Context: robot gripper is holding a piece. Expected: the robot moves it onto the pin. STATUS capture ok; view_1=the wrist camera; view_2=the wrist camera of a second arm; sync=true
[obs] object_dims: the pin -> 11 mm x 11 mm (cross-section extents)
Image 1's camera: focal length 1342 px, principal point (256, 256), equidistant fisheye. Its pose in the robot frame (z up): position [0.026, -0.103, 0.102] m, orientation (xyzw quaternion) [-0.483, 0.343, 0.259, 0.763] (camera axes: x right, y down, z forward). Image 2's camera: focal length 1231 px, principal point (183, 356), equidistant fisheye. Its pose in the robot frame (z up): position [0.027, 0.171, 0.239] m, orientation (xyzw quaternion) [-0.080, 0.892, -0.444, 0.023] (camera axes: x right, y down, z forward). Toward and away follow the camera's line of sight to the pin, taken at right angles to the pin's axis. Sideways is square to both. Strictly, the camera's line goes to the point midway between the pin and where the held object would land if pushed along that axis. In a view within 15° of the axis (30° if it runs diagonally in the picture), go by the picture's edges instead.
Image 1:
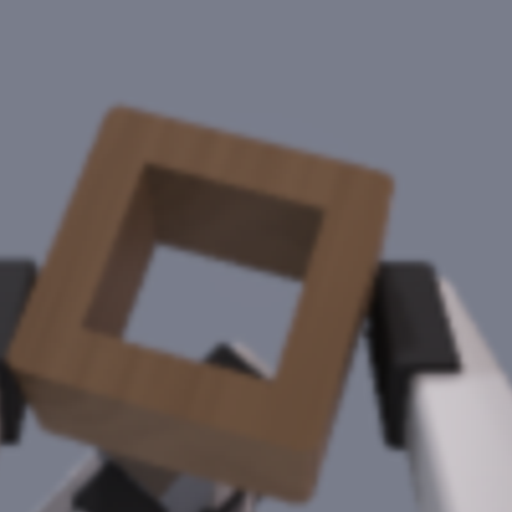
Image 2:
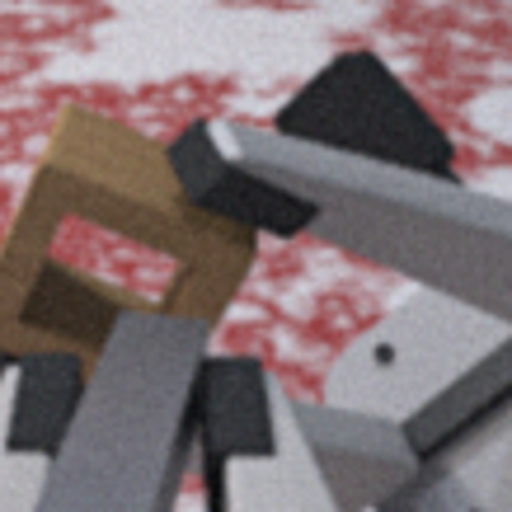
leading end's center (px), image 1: (212, 341)
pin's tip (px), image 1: (155, 435)
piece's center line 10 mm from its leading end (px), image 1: (209, 303)
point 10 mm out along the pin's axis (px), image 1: (152, 418)
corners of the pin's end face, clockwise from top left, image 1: (151, 372), (220, 431), (159, 499), (90, 439)
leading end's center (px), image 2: (105, 296)
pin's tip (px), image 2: (164, 355)
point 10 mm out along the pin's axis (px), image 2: (177, 318)
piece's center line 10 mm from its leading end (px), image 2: (115, 257)
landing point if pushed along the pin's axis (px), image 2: (82, 345)
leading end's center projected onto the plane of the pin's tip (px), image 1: (211, 371)
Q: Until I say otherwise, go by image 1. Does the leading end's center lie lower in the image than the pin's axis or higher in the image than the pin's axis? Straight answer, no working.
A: higher
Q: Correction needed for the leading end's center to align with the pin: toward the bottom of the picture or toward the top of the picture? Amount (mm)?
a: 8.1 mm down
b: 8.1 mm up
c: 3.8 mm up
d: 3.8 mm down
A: a
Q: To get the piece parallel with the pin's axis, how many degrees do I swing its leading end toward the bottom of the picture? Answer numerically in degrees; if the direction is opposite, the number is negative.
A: -8
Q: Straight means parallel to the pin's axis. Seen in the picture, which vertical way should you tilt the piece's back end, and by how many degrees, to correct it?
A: Down, 8°
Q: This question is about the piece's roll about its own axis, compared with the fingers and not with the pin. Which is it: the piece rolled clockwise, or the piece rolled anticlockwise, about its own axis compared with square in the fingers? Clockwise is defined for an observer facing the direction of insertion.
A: clockwise
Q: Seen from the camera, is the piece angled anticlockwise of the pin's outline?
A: Yes
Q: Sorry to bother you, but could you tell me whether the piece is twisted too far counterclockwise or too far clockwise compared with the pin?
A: Counterclockwise
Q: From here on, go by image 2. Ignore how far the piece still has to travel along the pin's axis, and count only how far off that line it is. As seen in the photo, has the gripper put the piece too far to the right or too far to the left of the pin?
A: It has put it too far to the left.
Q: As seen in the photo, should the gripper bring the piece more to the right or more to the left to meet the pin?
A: It should bring it more to the right.
